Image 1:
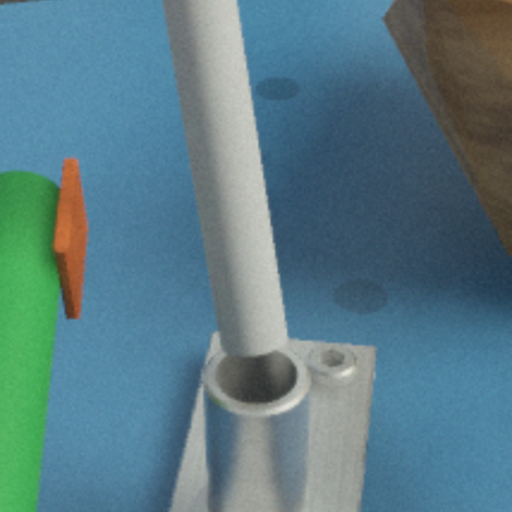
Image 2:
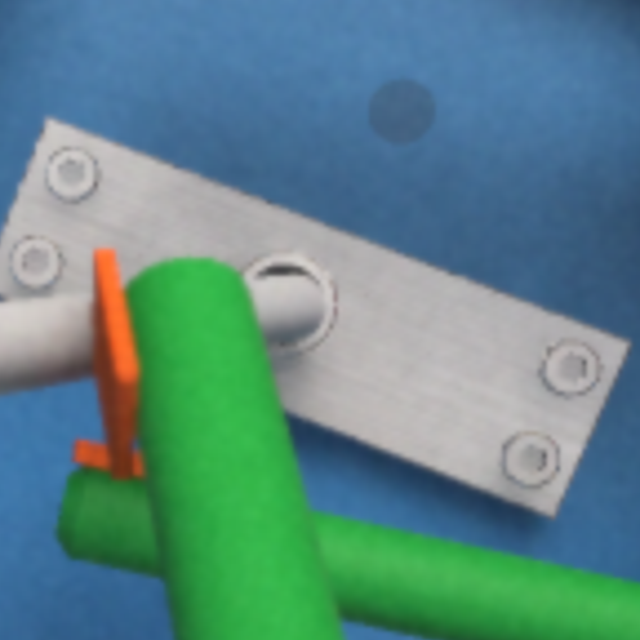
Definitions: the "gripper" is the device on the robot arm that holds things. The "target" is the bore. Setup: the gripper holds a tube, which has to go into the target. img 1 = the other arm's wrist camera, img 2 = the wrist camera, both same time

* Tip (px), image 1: (254, 342)
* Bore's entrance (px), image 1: (256, 374)
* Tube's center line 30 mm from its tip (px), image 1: (207, 54)
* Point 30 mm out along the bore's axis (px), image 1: (255, 137)
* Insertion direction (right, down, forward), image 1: [0.03, 0.77, 0.64]
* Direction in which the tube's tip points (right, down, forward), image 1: [0.16, 0.93, 0.32]
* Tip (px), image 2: (293, 307)
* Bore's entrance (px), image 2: (283, 304)
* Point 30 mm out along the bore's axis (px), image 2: (303, 300)
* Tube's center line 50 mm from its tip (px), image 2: (98, 334)
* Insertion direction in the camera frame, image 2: [0.17, -0.05, 0.98]
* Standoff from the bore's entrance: 5.3 mm
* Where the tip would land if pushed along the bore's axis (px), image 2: (290, 308)
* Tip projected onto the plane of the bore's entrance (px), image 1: (254, 379)

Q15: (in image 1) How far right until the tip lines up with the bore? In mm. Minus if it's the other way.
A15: +0.2

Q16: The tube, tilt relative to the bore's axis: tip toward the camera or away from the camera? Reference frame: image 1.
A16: Toward

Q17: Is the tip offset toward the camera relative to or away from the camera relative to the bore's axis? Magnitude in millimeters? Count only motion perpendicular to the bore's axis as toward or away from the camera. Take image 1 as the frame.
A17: Toward, 0.8 mm

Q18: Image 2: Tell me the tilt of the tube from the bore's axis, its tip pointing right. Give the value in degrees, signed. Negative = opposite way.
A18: +22

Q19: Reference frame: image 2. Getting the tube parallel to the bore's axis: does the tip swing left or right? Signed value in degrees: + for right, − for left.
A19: -22
